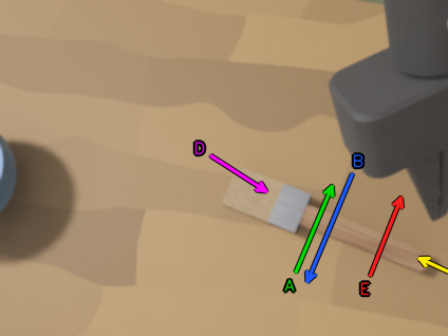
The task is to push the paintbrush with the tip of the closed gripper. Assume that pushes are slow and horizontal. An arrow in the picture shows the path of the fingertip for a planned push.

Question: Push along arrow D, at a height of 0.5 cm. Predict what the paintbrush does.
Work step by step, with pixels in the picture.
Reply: The push goes from [211, 156] to [265, 190].
In the picture, it goes mostly right.
The center of mass is at [311, 218].
The push's line passes through the center of mass.
Pushing right, through the center of mass, slides it with almost no turn.
Answer: It slides along with almost no turn.
